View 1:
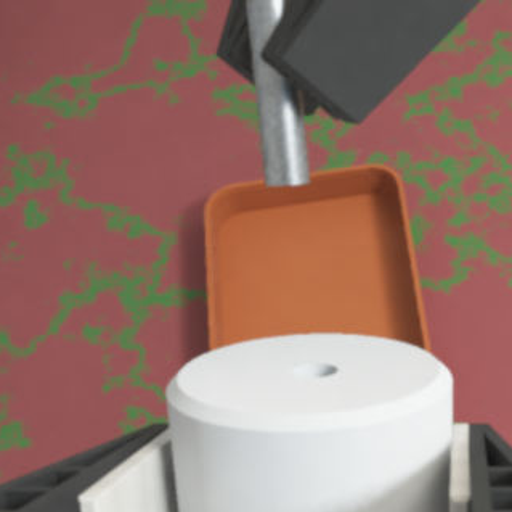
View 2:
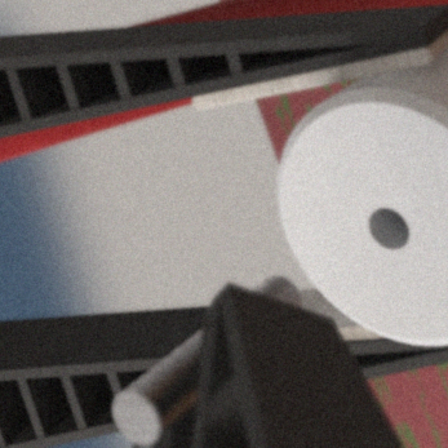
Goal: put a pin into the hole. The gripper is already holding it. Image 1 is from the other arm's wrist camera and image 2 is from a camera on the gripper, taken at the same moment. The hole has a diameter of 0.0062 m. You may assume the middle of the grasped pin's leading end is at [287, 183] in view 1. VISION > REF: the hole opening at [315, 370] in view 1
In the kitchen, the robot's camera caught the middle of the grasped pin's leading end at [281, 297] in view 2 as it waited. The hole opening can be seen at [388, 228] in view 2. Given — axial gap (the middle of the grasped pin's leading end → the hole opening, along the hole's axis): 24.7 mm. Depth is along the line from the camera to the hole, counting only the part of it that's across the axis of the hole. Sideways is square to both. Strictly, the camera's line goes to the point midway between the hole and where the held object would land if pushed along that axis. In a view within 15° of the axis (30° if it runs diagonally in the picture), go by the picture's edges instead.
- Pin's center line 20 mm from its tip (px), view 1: [270, 10]
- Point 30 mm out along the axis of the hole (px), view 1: [303, 138]
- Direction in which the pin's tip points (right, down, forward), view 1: [0.05, 0.95, 0.30]
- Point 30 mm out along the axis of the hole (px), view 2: [270, 334]
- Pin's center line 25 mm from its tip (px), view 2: [157, 400]
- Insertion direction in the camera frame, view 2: [0.56, -0.28, 0.78]
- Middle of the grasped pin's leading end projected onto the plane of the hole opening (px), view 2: [376, 215]
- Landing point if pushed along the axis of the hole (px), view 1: [299, 373]
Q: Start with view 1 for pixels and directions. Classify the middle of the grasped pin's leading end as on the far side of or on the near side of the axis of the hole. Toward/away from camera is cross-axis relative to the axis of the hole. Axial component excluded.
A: Near side
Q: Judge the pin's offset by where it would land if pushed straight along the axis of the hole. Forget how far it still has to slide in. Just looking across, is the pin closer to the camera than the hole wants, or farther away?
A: closer
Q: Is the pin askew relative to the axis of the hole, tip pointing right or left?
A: Right
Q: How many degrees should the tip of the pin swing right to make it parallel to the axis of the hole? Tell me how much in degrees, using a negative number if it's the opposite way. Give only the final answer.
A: -2
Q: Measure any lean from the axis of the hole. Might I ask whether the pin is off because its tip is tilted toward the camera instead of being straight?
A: Yes
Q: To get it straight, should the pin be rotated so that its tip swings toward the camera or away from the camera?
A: Away from the camera
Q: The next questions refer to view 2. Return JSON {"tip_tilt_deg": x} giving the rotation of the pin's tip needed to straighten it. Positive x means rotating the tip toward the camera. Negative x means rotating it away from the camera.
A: {"tip_tilt_deg": 5}
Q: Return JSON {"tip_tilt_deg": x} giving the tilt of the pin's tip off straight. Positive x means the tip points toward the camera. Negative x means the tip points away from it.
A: {"tip_tilt_deg": -5}
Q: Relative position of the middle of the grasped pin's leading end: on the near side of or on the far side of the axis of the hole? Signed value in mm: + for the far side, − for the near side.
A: 0.1
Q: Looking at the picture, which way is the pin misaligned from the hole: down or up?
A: Up
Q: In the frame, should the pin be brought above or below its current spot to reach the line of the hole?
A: Below
